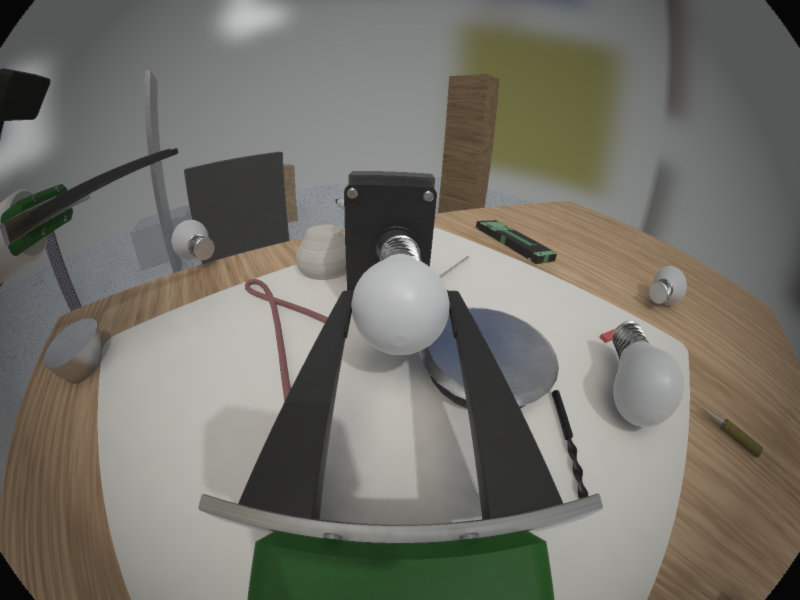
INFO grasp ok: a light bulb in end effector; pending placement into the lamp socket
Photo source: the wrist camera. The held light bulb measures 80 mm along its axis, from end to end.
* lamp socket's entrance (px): (396, 248)
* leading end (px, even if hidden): (400, 251)
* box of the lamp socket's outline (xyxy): [376, 230, 416, 266]
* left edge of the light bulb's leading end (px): (382, 251)
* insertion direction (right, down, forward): [-0.01, -0.54, 0.84]
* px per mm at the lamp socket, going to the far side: 1.4
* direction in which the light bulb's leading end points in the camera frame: [0.00, -0.62, 0.78]
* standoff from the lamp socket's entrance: 3.0 mm
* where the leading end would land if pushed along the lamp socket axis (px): (400, 250)
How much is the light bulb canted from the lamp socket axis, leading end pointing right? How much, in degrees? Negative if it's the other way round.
0
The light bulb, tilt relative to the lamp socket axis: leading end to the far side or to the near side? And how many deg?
6° to the near side
